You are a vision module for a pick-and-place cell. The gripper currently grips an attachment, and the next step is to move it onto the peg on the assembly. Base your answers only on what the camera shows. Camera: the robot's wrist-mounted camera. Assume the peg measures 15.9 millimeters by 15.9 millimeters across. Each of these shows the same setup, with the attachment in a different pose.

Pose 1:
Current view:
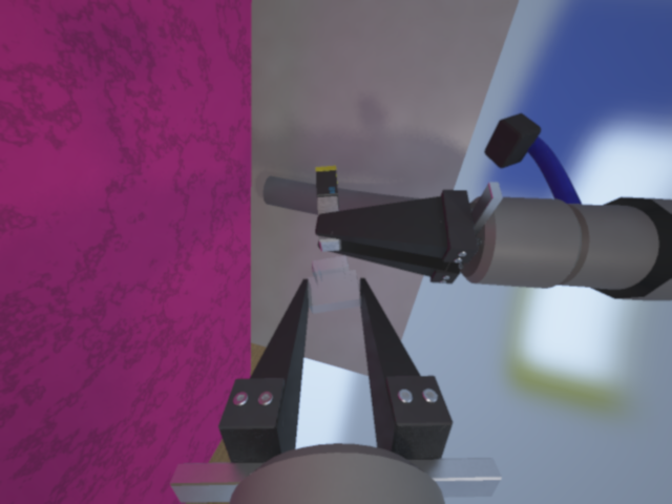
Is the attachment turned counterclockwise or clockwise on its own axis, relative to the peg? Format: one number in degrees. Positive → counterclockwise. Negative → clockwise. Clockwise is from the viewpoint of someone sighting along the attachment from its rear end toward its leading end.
3

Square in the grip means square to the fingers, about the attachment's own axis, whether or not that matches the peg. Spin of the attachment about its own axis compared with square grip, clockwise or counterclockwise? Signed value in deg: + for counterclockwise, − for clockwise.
7
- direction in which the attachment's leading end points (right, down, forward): [-0.11, -0.82, 0.56]
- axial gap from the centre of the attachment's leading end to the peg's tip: 17.5 mm

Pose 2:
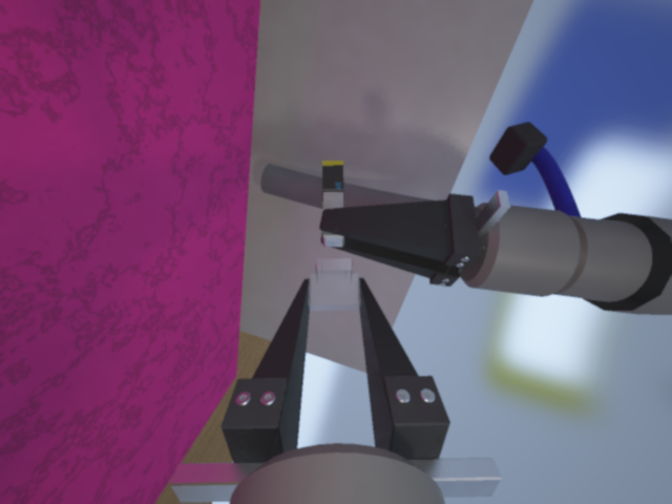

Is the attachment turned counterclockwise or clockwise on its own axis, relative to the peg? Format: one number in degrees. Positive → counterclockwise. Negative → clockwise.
0

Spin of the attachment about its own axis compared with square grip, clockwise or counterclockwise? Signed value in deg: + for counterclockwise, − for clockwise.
0
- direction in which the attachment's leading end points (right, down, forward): [-0.01, -0.87, 0.49]
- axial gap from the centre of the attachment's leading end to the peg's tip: 20.0 mm

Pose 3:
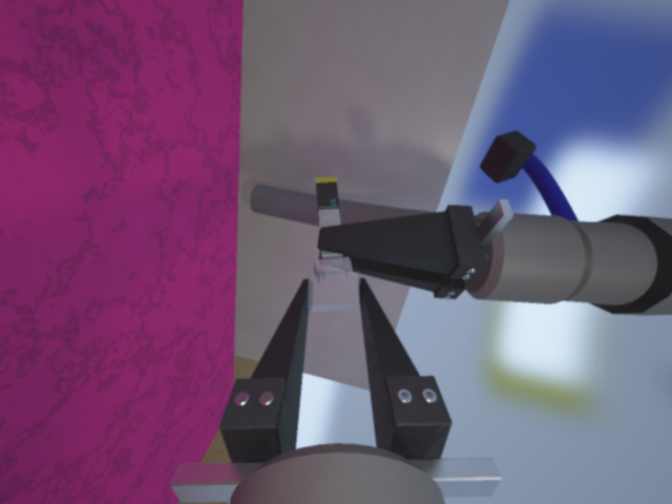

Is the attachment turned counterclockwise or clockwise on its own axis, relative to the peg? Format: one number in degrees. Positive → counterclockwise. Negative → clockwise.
9

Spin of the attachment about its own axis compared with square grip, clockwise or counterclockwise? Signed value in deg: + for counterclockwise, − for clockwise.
9
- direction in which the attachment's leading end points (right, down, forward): [-0.01, -0.87, 0.49]
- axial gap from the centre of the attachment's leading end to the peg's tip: 4.0 mm

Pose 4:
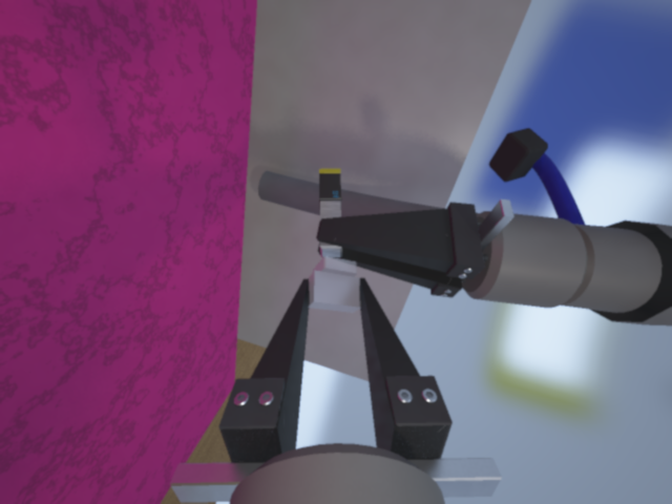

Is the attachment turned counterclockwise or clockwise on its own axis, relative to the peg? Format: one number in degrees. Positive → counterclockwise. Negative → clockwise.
-23

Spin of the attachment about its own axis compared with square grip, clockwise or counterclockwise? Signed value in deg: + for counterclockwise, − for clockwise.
-23
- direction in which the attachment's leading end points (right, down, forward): [-0.01, -0.87, 0.49]
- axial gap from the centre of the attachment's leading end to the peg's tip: 9.7 mm

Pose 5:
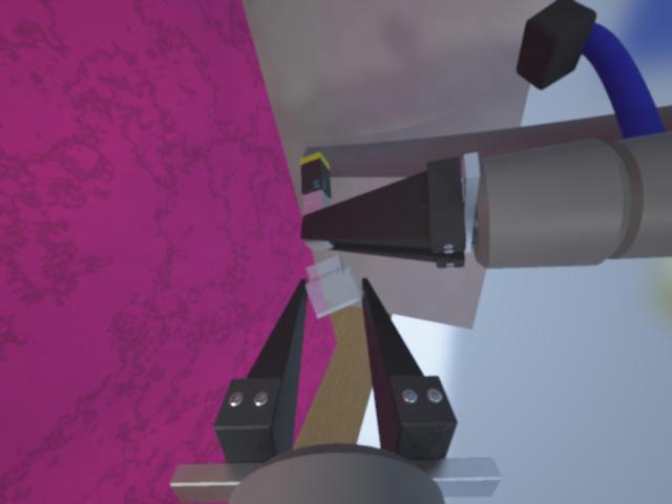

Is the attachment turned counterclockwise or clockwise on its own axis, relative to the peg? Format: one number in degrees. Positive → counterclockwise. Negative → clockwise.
-24

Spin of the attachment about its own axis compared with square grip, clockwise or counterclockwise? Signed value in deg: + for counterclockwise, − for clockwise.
0
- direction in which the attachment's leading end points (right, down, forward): [-0.39, -0.84, 0.38]
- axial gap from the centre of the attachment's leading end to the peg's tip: 15.8 mm

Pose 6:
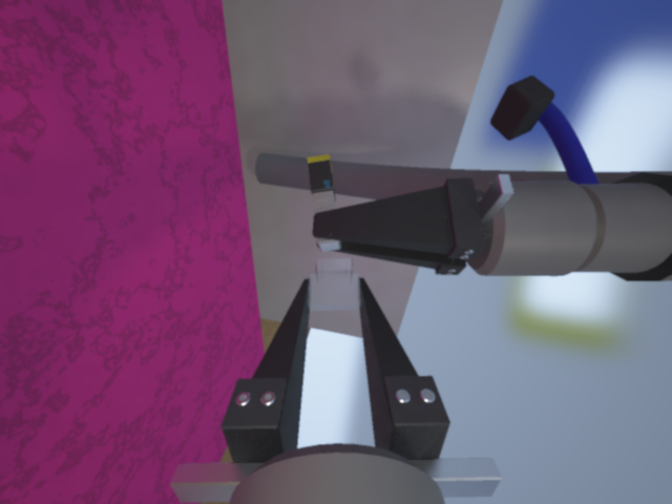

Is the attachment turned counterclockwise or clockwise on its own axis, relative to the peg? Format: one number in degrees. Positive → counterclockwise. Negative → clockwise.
-6

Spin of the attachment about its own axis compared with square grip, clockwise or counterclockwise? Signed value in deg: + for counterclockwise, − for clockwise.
0
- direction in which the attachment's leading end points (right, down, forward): [-0.01, -0.87, 0.49]
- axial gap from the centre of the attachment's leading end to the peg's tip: 13.5 mm

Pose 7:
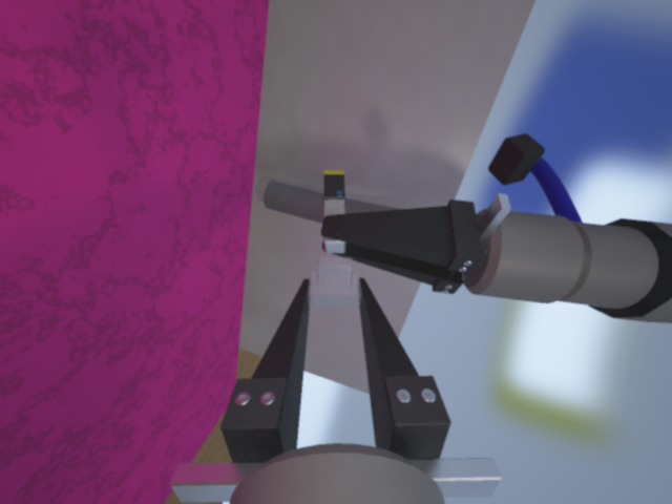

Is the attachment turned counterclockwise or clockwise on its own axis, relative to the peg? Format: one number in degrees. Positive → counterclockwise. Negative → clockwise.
-2

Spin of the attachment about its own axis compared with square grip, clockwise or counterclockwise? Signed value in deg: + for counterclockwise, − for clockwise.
-2
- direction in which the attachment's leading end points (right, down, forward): [0.01, -0.63, 0.77]
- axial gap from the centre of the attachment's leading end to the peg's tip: 15.3 mm
